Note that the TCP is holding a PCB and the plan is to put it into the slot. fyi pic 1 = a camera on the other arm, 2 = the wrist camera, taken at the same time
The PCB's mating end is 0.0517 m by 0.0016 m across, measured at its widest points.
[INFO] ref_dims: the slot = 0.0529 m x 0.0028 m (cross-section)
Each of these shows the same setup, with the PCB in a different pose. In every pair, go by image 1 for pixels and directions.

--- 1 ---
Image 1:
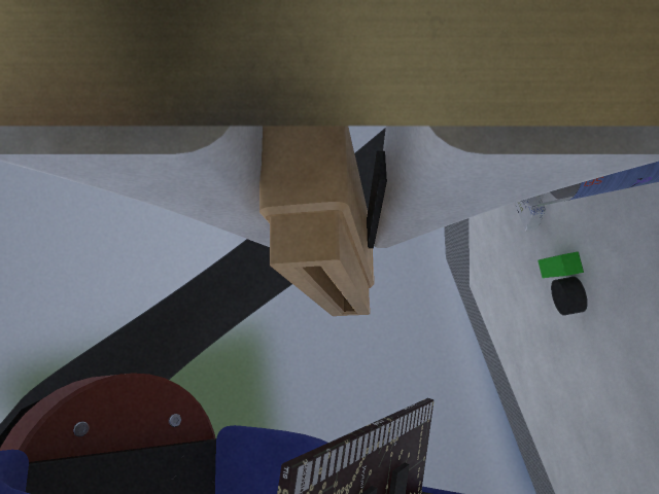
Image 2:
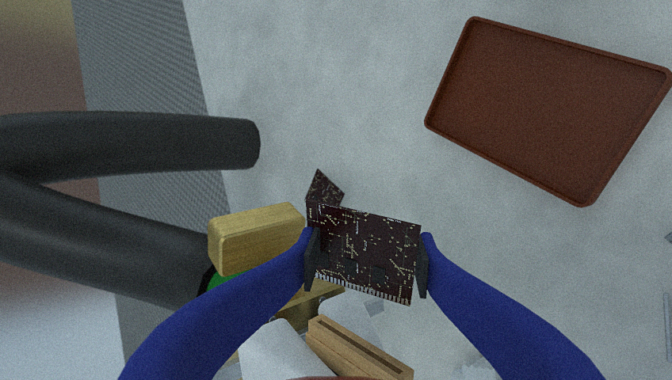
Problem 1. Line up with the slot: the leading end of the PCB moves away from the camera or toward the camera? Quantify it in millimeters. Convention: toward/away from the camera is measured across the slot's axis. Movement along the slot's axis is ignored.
away, 7.2 mm

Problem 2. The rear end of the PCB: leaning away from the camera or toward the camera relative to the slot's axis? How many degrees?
away, 13°

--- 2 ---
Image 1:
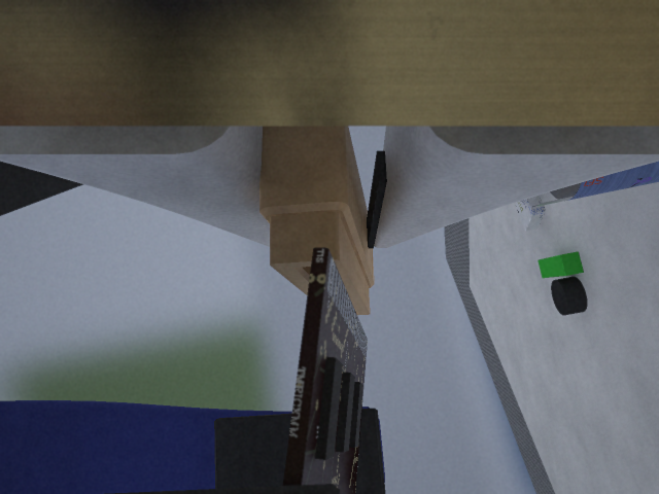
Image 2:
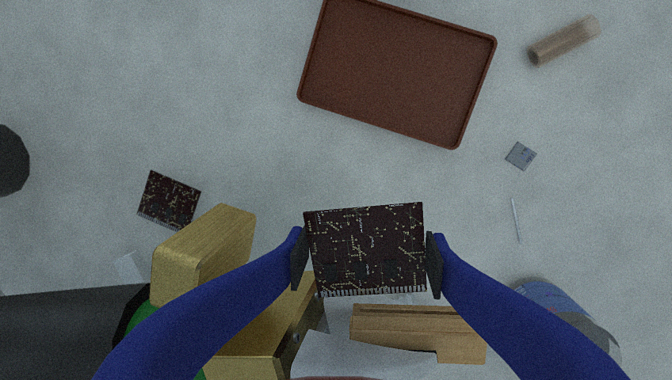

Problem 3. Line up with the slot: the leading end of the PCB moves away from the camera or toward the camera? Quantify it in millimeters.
away, 21.4 mm

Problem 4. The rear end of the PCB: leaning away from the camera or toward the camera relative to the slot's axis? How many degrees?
toward, 5°
